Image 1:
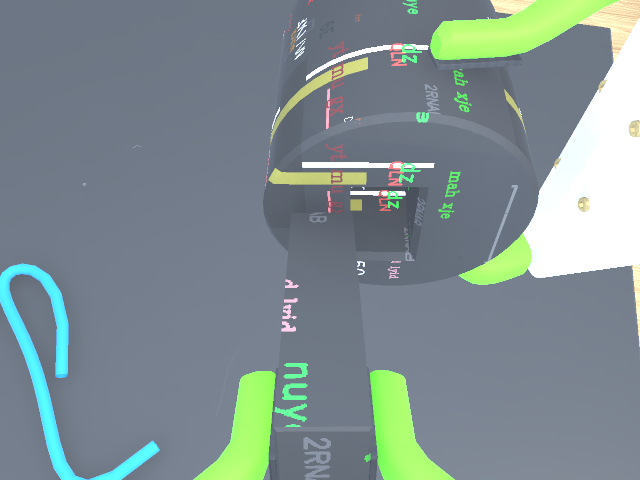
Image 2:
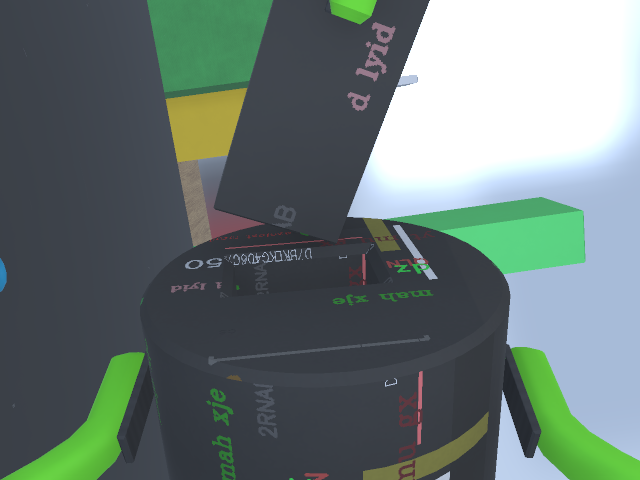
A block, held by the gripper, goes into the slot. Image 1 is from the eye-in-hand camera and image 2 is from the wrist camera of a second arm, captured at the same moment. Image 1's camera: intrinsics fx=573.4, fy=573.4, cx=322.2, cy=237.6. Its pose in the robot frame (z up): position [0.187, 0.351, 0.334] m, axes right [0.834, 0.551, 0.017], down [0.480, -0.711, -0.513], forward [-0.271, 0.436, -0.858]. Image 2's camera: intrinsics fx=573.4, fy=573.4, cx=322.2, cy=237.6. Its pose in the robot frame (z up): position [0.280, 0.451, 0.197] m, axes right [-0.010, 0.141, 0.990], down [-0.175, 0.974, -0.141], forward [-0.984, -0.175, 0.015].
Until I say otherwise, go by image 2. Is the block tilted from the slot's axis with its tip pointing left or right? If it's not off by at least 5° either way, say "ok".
left

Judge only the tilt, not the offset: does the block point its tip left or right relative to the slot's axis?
left

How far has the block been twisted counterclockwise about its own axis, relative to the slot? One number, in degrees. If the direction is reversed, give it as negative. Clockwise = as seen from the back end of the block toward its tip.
-1

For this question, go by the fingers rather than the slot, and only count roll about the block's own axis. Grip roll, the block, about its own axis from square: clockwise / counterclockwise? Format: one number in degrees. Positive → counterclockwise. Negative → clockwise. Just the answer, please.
0

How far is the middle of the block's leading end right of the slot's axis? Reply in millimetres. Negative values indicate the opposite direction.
-5.6

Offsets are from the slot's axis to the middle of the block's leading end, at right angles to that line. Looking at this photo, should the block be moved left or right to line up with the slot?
It should be moved right.

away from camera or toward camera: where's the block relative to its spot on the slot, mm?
away from camera, 17.1 mm

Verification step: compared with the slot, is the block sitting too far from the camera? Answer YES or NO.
YES

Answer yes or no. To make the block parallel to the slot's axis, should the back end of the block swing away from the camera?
yes

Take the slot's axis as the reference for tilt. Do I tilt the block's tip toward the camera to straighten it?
Yes.
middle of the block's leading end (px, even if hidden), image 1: (322, 255)
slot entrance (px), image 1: (382, 227)
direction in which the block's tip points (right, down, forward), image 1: [0.00, -0.54, 0.84]
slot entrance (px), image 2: (303, 267)
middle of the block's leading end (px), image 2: (275, 214)
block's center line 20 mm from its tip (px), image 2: (301, 137)
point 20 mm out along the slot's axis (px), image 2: (298, 179)
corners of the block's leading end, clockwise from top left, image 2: (220, 187), (327, 219), (333, 243), (215, 209)
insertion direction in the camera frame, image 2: [0.04, 0.93, 0.36]
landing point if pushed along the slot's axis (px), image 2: (277, 240)
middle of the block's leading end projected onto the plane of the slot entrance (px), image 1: (322, 236)

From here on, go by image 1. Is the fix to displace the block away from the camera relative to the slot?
No
